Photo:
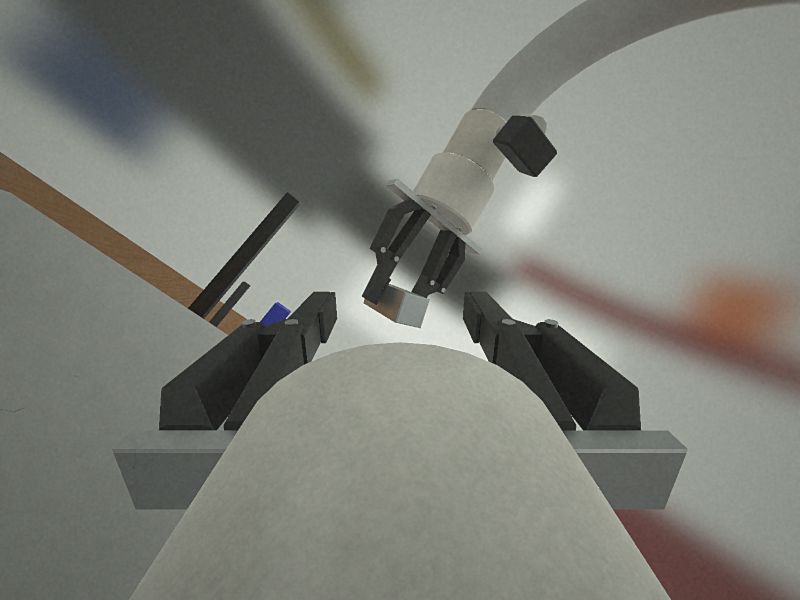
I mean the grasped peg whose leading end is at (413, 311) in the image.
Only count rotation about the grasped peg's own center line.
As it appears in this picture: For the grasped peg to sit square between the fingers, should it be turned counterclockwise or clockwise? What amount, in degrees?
Clockwise, 13°
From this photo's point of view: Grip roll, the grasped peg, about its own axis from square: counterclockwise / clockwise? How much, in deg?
Counterclockwise, 13°
